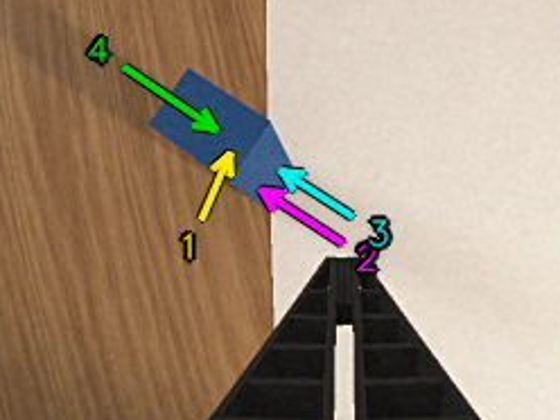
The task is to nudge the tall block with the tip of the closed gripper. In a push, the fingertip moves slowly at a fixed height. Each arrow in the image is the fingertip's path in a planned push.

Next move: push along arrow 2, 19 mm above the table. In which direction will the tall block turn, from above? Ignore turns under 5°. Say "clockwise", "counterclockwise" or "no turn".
clockwise
